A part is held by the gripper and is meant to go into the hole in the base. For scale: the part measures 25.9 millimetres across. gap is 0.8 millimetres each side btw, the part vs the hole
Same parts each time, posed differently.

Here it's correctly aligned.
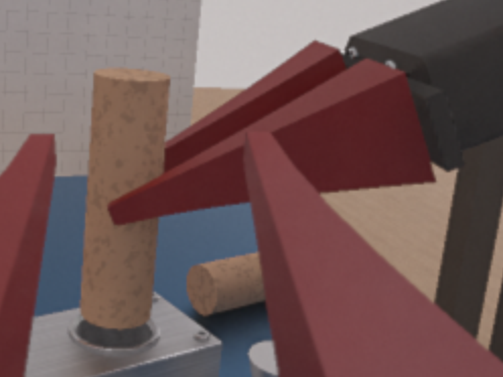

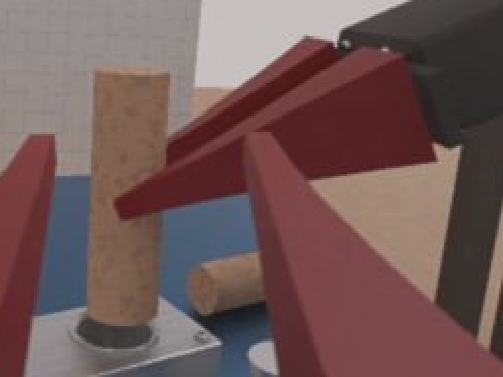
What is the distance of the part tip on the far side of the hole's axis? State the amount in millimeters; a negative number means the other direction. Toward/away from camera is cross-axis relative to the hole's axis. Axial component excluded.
-1.0

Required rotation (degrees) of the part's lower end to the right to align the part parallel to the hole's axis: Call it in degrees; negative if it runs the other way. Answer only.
-2

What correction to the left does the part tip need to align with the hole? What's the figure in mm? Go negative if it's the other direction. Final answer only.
+2.4

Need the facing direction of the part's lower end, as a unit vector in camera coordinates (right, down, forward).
[-0.04, 0.98, 0.19]

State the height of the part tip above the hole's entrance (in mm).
7.0

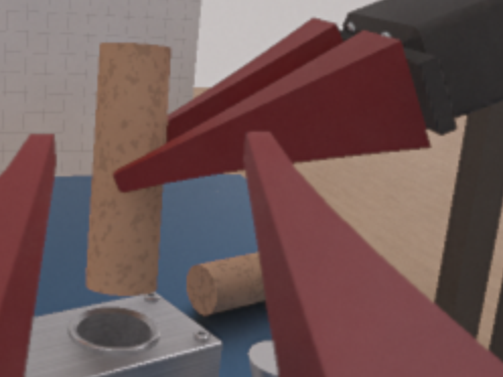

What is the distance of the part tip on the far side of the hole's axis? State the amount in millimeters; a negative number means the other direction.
+1.8

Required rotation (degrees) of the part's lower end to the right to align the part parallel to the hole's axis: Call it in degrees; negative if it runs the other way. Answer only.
-1

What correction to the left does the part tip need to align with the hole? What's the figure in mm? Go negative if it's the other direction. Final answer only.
+1.4

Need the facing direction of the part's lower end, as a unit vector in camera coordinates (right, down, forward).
[-0.06, 1.00, 0.03]

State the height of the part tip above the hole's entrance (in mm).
15.0

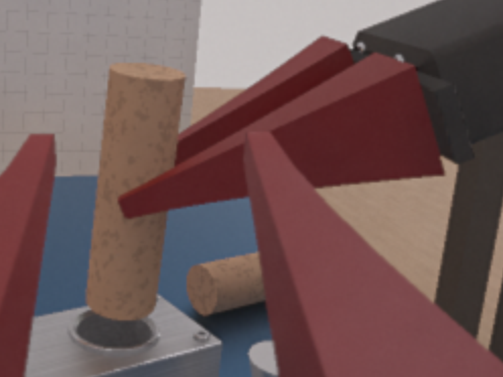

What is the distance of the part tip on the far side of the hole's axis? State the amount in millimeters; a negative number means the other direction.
+4.5

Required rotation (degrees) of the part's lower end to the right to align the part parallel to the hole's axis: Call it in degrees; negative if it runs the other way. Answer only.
+2

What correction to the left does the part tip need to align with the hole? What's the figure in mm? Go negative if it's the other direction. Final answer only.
+1.6

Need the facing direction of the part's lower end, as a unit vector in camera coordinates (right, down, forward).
[-0.11, 0.95, 0.28]

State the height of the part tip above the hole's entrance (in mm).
7.7

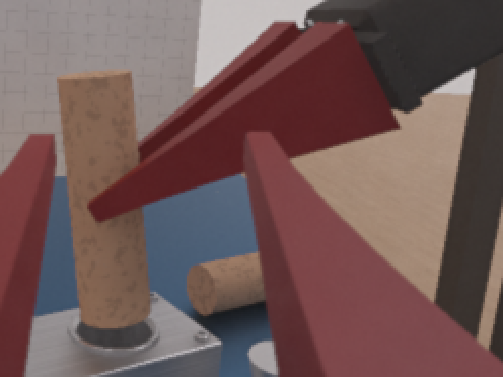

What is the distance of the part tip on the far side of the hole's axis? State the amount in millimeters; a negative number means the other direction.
0.0

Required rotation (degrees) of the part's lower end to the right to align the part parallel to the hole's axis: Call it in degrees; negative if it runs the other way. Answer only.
-9

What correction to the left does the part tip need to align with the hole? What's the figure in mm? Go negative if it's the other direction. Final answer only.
+0.1

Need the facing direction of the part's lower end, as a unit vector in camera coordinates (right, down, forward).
[0.08, 0.98, 0.16]

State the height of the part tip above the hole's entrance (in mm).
5.3

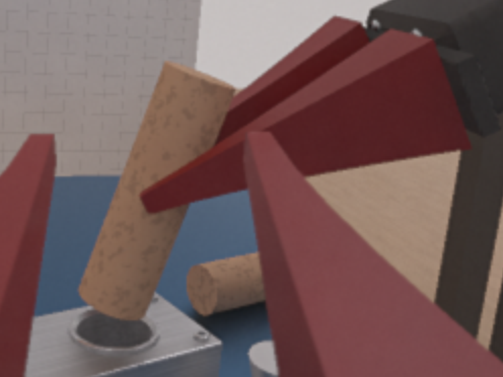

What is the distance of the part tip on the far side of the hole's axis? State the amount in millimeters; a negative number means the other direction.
-1.4

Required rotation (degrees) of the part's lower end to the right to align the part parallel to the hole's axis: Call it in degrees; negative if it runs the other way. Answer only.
+16

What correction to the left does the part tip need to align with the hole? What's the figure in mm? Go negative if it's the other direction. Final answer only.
-1.5

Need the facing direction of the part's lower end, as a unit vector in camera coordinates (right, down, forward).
[-0.35, 0.92, 0.18]

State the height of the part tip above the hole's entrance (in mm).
10.8

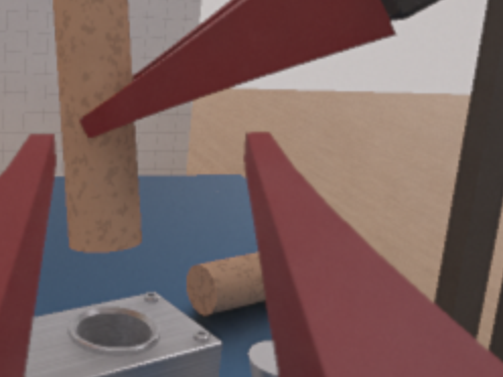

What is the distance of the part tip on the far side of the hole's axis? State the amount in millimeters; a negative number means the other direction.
-0.3

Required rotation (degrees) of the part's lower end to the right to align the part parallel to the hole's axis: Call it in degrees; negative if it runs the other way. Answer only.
-7

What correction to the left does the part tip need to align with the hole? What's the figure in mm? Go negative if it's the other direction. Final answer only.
-5.3

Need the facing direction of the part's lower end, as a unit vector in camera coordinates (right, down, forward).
[0.06, 0.99, 0.09]

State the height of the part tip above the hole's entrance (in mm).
32.3

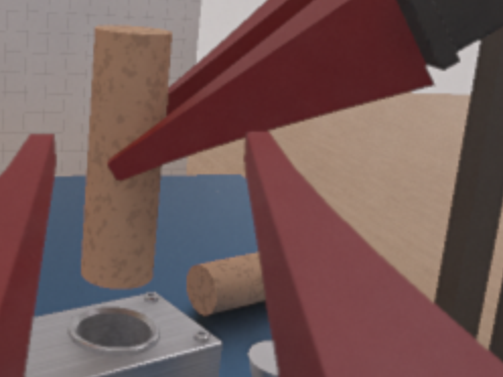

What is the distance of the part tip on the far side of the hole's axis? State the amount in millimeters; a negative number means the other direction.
-0.1

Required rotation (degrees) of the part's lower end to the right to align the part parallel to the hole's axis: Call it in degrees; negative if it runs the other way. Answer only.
0

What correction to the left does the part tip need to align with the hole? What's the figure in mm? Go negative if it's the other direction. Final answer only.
-0.5

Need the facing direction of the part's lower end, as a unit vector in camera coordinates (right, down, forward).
[-0.07, 0.97, 0.23]

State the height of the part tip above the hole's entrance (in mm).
20.9
